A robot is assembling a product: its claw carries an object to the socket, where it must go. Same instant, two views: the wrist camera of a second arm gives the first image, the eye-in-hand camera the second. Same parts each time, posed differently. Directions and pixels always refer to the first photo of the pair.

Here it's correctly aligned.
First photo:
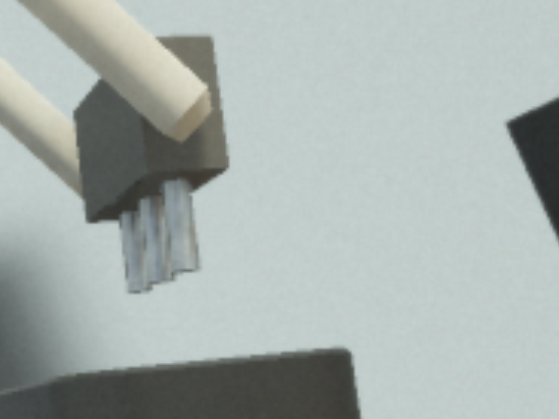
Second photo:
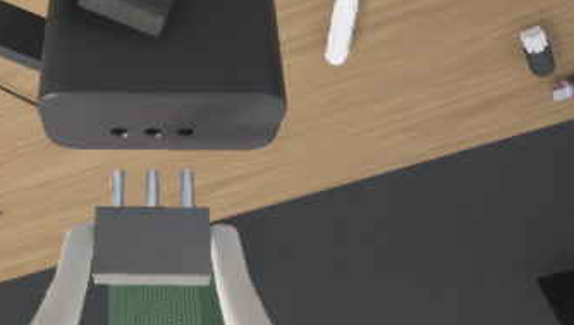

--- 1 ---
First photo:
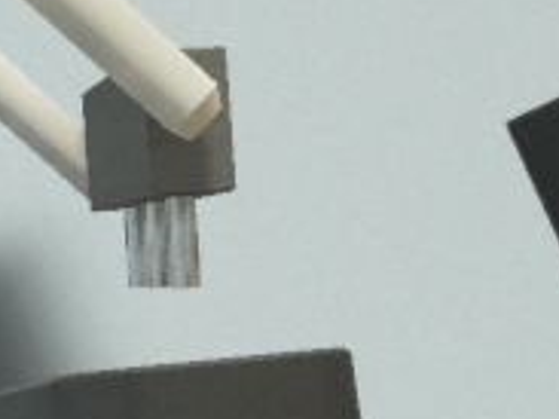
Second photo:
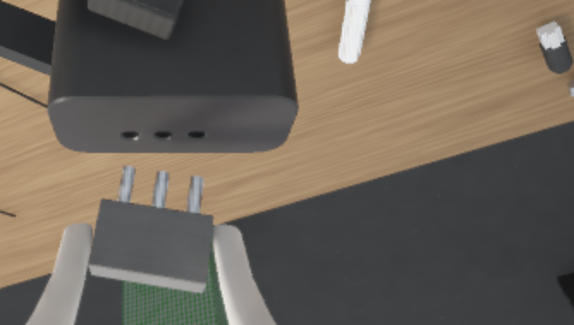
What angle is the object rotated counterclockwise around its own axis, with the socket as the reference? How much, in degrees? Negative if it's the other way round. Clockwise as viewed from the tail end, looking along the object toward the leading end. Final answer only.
-1

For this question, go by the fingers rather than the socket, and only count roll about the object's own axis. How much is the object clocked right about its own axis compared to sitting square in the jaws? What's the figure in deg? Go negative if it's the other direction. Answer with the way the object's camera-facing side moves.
0

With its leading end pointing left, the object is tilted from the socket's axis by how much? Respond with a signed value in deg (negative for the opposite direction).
3

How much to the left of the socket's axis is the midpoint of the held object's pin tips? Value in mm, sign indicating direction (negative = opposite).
-0.1

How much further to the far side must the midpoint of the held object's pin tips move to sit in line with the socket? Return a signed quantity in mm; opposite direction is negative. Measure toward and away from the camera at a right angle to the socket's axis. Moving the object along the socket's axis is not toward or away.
0.1

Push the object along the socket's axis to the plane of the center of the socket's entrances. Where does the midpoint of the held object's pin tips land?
(173, 371)

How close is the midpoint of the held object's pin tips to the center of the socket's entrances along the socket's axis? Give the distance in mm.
9.6 mm

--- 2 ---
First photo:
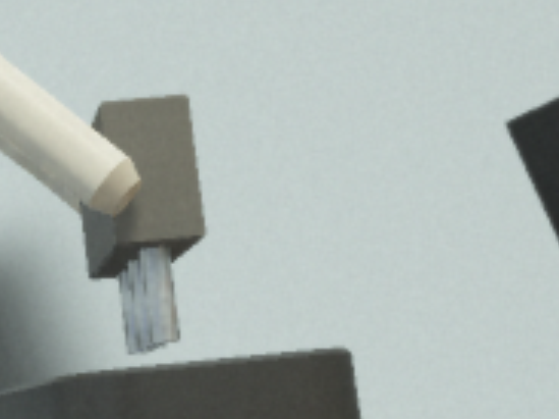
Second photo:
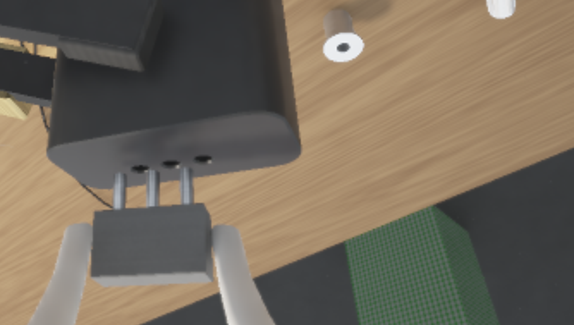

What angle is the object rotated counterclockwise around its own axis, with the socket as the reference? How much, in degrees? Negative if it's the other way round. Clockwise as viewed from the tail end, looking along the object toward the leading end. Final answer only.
-9

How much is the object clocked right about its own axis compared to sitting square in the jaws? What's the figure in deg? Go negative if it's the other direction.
14

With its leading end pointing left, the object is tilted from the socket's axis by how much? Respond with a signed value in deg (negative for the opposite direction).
0

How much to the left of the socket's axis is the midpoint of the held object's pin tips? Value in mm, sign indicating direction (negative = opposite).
1.9

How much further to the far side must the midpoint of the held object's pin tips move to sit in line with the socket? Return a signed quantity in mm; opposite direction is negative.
4.3

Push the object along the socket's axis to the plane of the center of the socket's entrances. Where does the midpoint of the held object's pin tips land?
(155, 372)

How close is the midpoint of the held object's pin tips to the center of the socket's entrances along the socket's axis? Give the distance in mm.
2.7 mm

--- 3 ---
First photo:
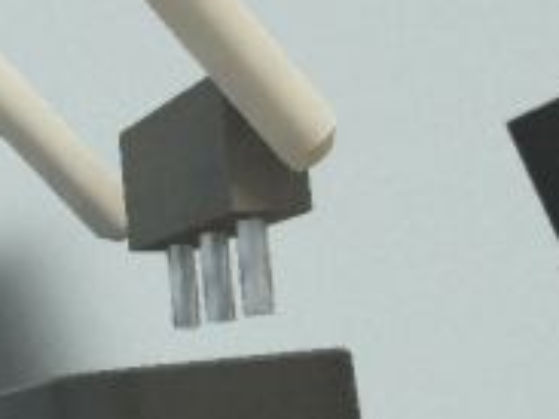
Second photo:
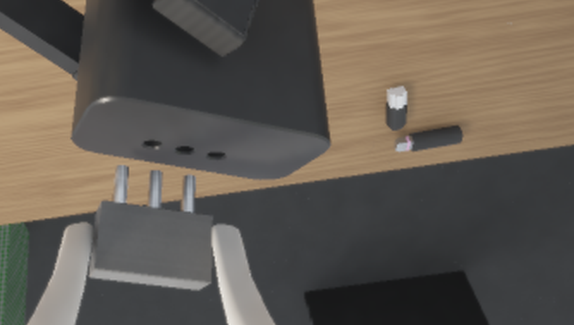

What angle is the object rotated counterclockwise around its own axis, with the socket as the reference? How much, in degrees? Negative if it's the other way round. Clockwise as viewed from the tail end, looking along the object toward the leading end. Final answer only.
7

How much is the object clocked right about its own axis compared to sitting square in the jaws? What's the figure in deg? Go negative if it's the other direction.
-12

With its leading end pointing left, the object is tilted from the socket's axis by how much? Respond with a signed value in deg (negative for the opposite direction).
2

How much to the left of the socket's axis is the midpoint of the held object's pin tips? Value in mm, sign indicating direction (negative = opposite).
-5.9

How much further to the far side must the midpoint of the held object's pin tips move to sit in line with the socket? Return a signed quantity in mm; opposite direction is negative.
3.5

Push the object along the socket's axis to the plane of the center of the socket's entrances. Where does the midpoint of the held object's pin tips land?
(227, 365)

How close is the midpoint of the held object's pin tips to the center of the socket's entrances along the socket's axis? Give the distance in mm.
4.7 mm

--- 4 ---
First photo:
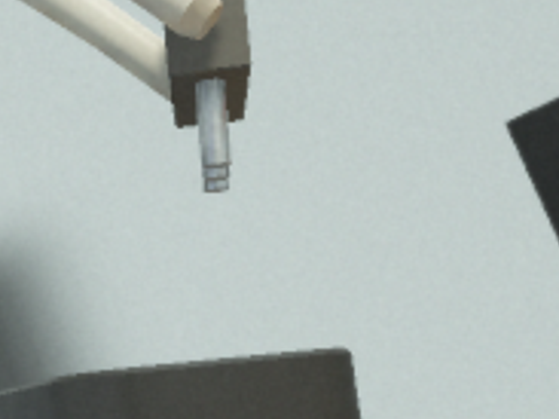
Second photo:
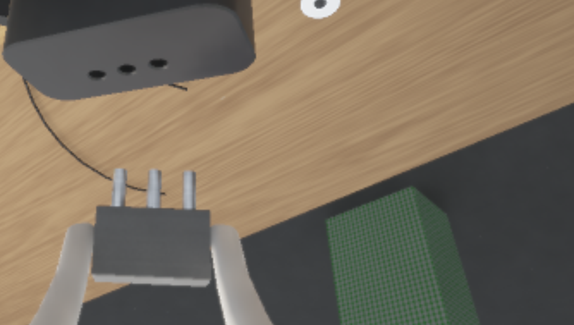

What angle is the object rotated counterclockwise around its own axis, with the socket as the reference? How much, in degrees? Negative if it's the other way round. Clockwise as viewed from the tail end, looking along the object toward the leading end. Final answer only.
-21

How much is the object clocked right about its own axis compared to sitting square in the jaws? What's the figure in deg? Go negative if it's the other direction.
0

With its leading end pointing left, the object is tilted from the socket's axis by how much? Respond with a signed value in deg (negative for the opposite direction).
2

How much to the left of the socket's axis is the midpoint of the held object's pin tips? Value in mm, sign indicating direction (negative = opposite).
-7.8

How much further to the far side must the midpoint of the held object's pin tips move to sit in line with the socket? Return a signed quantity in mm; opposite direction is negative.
-7.0

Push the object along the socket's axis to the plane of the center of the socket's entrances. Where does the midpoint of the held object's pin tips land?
(241, 366)

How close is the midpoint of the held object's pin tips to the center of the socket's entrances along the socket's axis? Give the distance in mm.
22.6 mm
